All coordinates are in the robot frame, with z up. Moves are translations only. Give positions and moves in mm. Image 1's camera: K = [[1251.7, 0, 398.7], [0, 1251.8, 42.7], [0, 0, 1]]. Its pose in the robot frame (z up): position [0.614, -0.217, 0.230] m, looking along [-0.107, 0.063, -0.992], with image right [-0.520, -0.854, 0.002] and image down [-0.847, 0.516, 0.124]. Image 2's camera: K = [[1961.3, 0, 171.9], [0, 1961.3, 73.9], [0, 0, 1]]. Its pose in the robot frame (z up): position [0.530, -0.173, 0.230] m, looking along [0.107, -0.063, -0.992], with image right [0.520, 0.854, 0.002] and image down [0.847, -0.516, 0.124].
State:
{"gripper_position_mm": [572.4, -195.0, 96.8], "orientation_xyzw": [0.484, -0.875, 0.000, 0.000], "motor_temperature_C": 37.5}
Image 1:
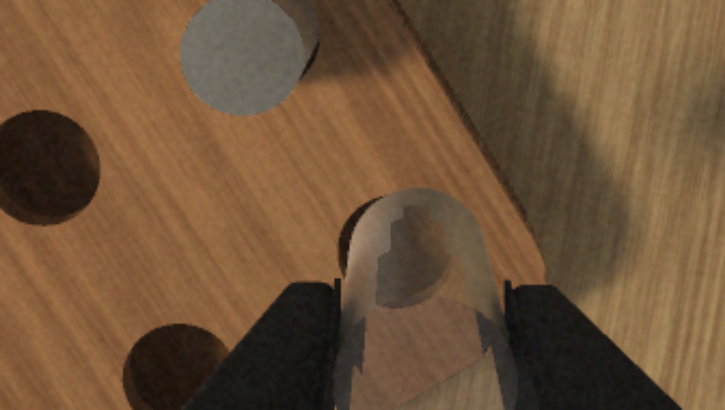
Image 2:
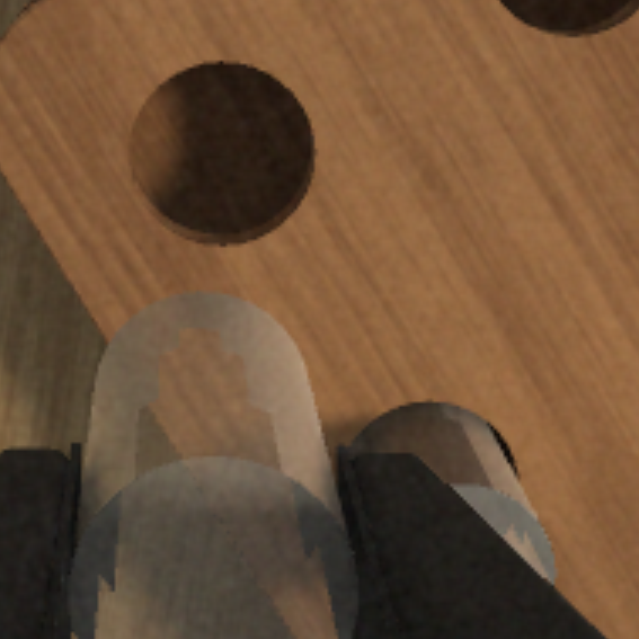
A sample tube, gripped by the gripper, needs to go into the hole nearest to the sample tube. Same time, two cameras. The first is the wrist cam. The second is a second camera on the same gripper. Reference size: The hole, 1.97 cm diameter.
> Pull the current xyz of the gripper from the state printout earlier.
[572.4, -195.0, 96.8]
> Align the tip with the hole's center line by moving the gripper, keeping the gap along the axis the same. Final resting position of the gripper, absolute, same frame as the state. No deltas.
[562.8, -185.8, 96.8]
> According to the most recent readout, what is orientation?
[0.484, -0.875, 0.000, 0.000]
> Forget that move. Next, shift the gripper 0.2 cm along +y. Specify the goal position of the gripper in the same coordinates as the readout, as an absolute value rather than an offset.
[572.4, -193.0, 96.8]
